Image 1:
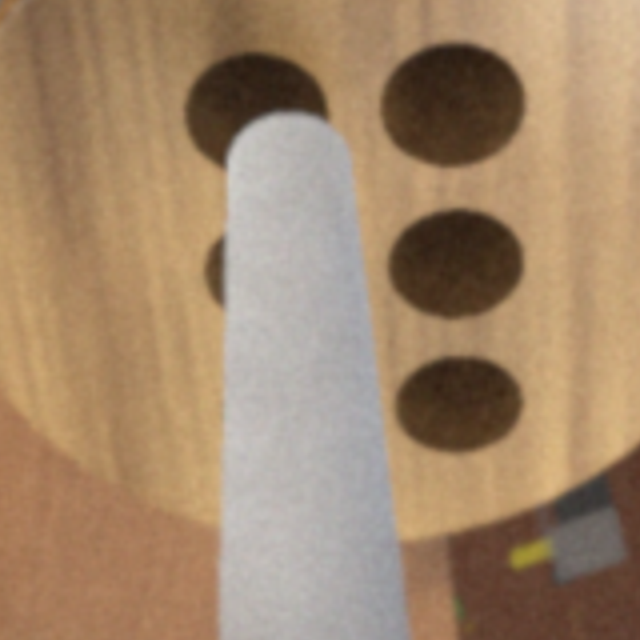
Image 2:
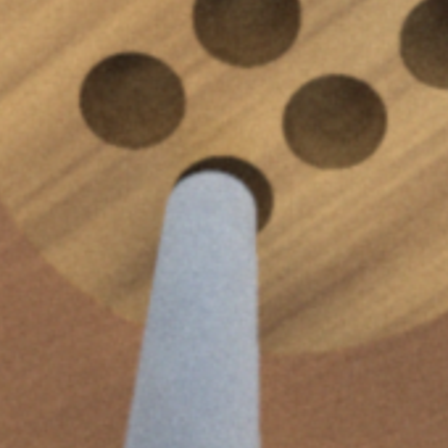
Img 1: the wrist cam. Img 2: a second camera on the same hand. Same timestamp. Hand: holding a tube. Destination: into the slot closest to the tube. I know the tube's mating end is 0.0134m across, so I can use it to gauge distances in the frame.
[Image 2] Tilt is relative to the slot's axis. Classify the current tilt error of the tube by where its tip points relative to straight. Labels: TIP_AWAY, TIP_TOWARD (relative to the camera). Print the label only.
TIP_AWAY
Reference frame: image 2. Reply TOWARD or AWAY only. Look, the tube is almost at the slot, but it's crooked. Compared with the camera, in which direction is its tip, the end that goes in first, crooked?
AWAY
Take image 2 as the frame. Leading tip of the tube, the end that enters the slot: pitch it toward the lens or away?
Toward the lens
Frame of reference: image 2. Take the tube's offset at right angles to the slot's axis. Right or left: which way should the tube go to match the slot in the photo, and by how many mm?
Right, 1.7 mm
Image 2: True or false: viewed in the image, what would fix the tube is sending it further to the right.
True
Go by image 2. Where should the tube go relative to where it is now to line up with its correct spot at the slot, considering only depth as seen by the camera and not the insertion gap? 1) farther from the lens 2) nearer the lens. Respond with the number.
1
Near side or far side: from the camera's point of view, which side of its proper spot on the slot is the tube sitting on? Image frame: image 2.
Near side
